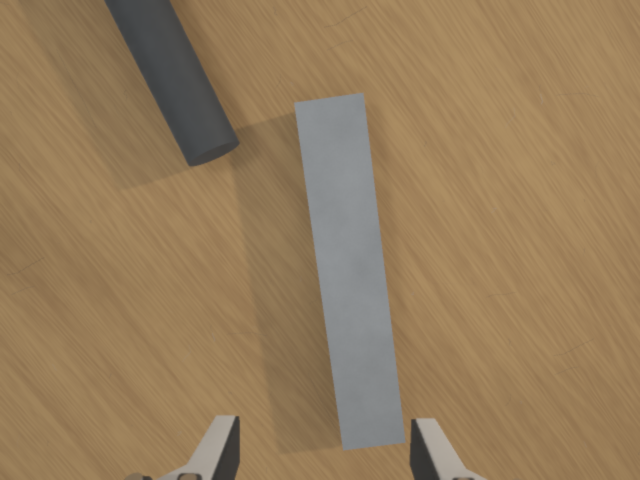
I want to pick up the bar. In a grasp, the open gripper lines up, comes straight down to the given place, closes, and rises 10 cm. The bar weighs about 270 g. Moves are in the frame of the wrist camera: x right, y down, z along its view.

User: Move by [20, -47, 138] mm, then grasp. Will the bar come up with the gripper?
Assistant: Yes

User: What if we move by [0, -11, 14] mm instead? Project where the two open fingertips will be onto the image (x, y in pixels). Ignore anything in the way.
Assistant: [246, 395] and [402, 397]

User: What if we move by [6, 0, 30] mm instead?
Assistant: [267, 405] and [409, 407]

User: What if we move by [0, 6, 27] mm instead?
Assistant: [252, 420] and [396, 422]

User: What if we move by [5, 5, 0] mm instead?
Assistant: [252, 452] and [422, 455]

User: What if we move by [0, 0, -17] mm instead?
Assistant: [228, 463] and [420, 466]
